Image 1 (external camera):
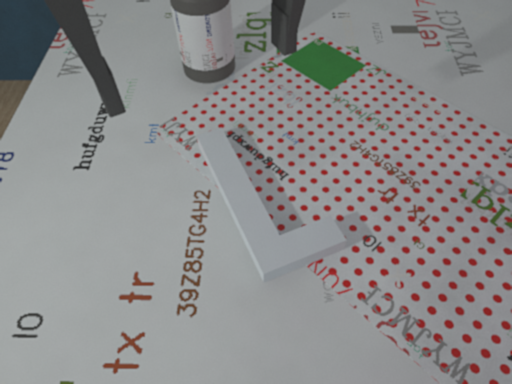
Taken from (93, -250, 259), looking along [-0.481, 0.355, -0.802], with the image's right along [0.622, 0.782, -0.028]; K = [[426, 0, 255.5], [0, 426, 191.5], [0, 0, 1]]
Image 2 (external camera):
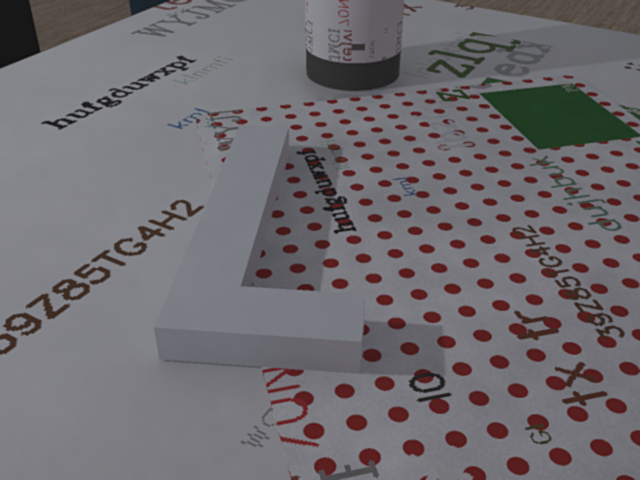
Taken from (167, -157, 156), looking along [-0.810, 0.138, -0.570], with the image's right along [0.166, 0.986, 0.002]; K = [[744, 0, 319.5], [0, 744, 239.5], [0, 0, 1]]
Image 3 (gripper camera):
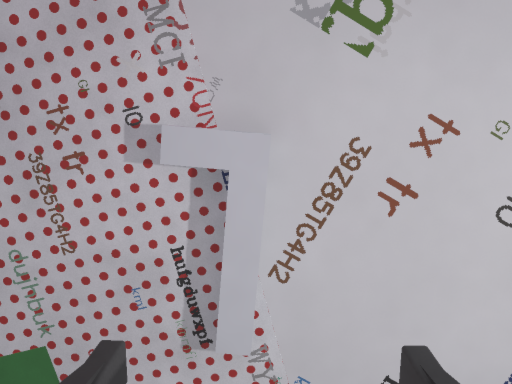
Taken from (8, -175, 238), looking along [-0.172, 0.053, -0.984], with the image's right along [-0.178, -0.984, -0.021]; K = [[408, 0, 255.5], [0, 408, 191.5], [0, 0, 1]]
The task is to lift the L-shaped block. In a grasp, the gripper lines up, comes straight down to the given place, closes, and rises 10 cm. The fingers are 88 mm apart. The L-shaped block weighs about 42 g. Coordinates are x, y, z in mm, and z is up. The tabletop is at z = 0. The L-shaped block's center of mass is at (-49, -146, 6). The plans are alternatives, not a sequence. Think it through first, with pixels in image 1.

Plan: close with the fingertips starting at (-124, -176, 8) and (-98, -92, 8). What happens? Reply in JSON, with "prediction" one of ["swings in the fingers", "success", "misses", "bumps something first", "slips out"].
Open fingertips: (165, 163) and (269, 132)
Their height above the table: 8 mm
Way in: clear.
The fingers overlap it by 5 mm from their tips.
Width at the pads: 20 mm
Once gripped, the pads press on it head-on.
Weight: about 42 g
Center of mass: (255, 206), 64 mm horizontally from the middle of where it's gripped
The pads can hold that.
Answer: {"prediction": "success"}

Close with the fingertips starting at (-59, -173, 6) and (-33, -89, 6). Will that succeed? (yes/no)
Open fingertips: (216, 218) and (327, 180)
Their height above the table: 6 mm
Way in: clear.
The fingers overlap it by 7 mm from their tips.
Width at the pads: 21 mm
Once gripped, the pads press on it head-on.
Weight: about 42 g
Center of mass: (255, 206), 6 mm horizontally from the middle of where it's gripped
The pads can hold that.
Answer: yes

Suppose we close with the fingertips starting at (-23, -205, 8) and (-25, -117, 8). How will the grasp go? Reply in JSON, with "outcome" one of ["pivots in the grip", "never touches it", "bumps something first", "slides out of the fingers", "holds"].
Open fingertips: (209, 278) and (308, 205)
Their height above the table: 8 mm
Way in: clear.
The fingers overlap it by 5 mm from their tips.
Width at the pads: 25 mm
Once gripped, the pads press on it about 10° from head-on.
Weight: about 42 g
Center of mass: (255, 206), 29 mm horizontally from the middle of where it's gripped
The pads can hold that.
Answer: {"outcome": "holds"}
